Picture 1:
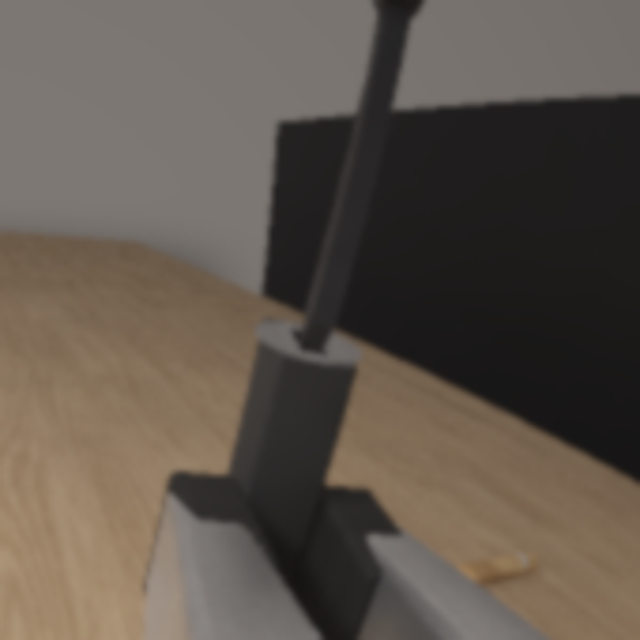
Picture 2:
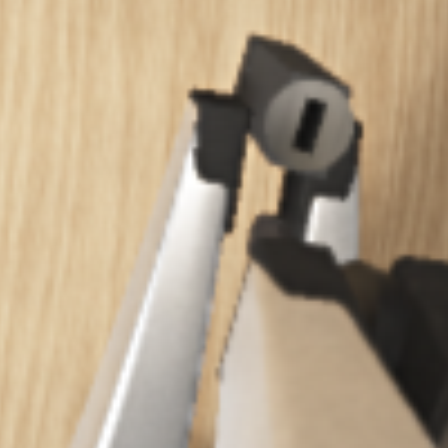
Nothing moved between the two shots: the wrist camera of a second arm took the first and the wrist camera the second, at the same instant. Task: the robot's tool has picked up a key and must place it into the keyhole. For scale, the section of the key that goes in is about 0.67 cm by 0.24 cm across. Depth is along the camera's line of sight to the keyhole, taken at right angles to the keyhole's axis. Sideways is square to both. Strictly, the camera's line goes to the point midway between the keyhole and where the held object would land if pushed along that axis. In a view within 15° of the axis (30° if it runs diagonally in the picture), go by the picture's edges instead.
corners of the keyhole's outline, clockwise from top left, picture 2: (306, 96), (328, 102), (312, 154), (291, 148)
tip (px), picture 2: (260, 225)
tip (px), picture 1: (311, 344)
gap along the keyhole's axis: 4.4 mm
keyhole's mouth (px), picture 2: (309, 125)
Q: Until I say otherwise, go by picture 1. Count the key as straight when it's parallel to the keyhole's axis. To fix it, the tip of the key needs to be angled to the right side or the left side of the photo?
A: It needs to be angled to the right side.
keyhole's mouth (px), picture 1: (308, 342)
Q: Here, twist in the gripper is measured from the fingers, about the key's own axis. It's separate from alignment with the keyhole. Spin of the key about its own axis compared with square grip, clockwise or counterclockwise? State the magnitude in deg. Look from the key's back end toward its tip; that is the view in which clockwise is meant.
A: 14° clockwise
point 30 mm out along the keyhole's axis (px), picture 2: (360, 182)
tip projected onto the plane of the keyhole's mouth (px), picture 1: (301, 386)
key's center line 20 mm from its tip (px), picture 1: (366, 141)
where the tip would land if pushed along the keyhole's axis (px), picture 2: (255, 216)
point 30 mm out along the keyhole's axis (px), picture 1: (359, 75)
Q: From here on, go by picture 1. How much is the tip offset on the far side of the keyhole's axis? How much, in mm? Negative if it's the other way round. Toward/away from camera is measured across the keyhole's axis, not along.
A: -14.7
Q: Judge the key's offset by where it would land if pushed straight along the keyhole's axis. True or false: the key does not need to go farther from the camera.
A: False
